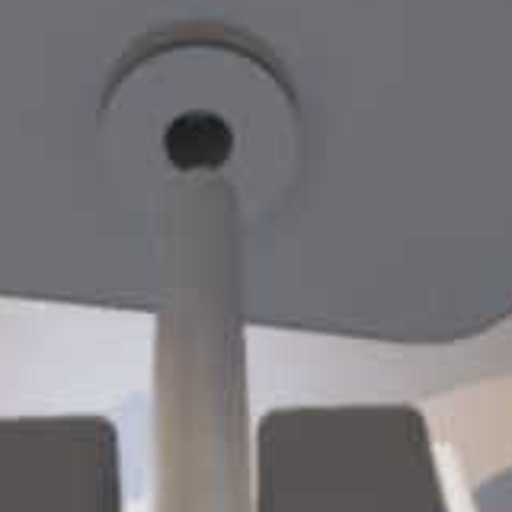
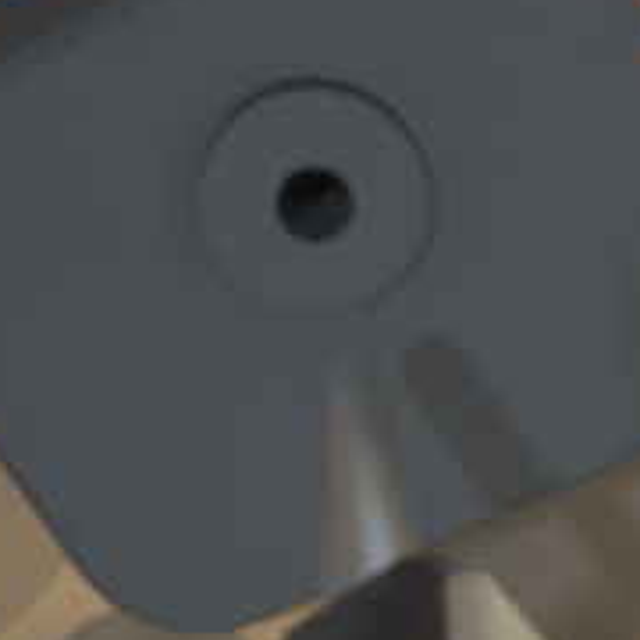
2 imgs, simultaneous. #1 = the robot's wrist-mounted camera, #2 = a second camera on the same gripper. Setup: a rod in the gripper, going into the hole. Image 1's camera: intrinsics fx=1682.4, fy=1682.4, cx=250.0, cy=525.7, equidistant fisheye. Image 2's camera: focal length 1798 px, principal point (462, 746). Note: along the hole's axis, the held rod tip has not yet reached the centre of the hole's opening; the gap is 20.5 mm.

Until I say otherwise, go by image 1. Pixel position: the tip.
(200, 203)
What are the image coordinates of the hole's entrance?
(198, 142)
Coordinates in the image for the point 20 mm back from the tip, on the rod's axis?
(200, 312)
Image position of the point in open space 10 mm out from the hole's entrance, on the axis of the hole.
(201, 182)
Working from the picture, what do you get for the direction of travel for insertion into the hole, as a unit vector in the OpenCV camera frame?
[-0.05, -0.53, 0.85]
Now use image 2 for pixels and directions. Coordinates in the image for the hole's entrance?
(315, 204)
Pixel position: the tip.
(342, 345)
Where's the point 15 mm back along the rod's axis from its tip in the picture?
(357, 453)
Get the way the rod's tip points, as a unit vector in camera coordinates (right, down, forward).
[-0.11, -0.60, 0.79]
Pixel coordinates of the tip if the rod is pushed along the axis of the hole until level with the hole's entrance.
(335, 227)
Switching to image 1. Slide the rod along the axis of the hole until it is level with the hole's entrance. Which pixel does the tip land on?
(195, 117)
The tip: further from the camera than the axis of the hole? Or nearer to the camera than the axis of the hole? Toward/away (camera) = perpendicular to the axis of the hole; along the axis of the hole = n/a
nearer
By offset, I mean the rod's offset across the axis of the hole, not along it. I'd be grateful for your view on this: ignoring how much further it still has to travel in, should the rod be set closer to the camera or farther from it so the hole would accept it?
farther
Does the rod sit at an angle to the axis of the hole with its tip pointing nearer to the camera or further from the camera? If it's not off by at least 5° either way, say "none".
none
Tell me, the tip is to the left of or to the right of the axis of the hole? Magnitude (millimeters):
left, 0.1 mm
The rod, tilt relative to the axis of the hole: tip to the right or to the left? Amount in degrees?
right, 1°
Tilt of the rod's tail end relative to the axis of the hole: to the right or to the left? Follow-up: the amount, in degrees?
left, 1°
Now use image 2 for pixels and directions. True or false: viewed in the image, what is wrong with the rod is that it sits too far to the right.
True
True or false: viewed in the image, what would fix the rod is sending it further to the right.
False
